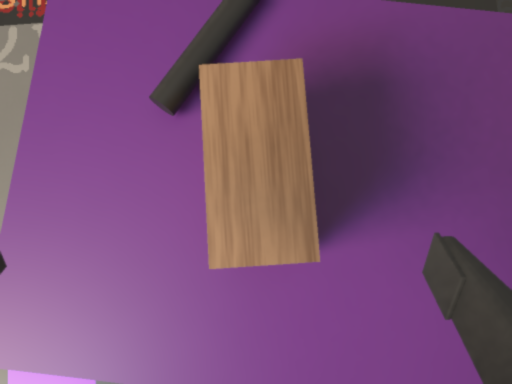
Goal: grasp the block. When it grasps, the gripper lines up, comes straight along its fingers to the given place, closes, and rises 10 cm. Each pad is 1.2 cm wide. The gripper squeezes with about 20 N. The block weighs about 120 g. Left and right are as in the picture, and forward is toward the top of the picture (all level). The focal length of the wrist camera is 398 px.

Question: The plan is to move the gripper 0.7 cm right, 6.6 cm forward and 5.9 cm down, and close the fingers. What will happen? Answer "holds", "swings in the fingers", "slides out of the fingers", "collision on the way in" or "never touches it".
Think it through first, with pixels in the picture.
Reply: Open fingertips: (126, 78) and (370, 81)
Their height above the table: 6.0 cm
Way in: clear.
The fingers overlap it by 0.9 cm from their tips.
Width at the pads: 4.1 cm
Once gripped, the pads press on it about 5° from head-on.
Weight: about 120 g
Center of mass: (257, 175)
The pads can hold that.
Answer: holds

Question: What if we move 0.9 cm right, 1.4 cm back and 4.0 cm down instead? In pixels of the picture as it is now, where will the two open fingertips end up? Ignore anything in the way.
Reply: (103, 289) and (404, 294)

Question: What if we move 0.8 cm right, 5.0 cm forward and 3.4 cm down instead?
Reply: (103, 95) and (398, 98)

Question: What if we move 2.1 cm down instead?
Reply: (47, 246) and (395, 252)

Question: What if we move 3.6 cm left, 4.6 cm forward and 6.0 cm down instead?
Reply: (16, 129) and (262, 132)

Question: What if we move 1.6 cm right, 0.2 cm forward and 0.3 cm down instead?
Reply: (73, 239) and (489, 245)

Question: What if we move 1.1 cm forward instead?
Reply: (3, 197) and (424, 203)

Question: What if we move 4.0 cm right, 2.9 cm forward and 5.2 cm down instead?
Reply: (205, 168) and (470, 171)
